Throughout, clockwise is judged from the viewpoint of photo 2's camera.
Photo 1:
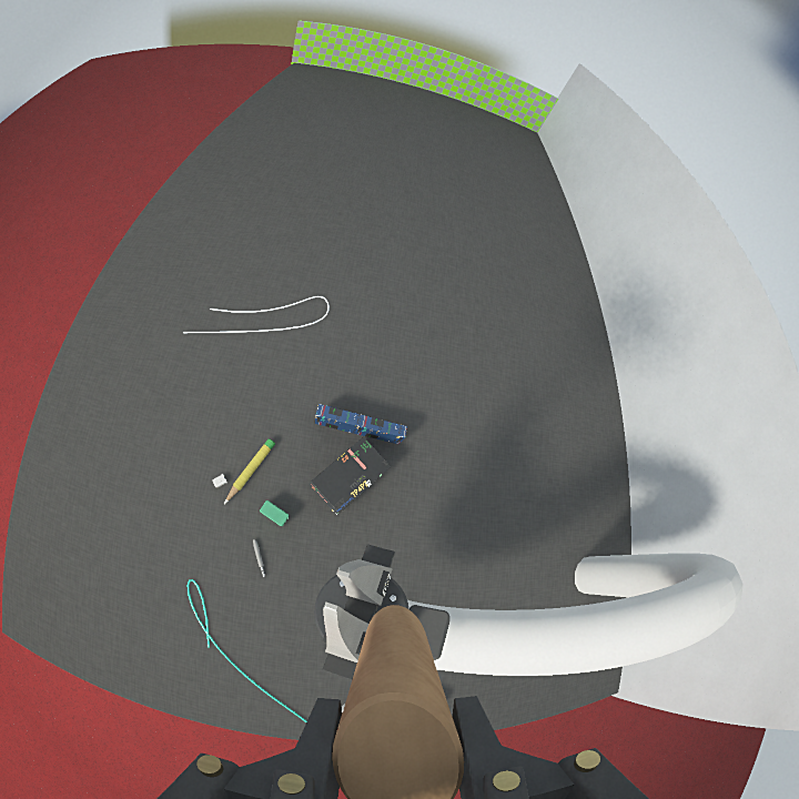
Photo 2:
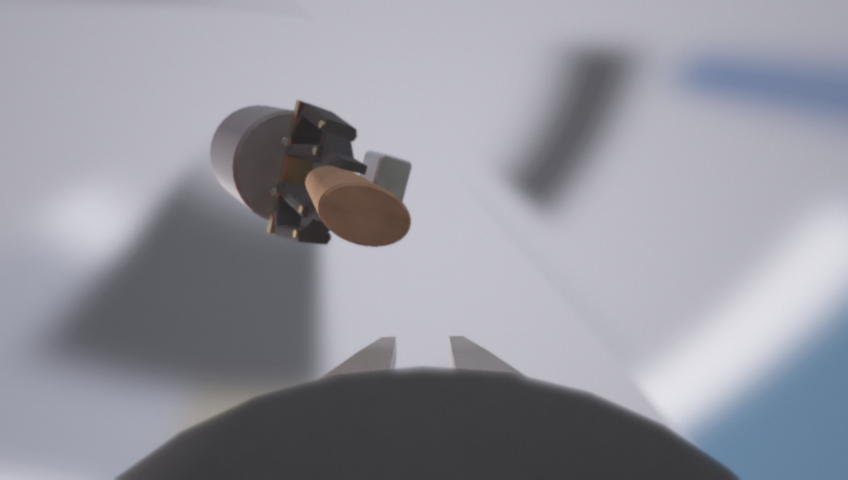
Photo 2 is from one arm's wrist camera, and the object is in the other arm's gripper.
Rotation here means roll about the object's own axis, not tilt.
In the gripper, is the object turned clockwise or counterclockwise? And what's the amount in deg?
Clockwise, 3°
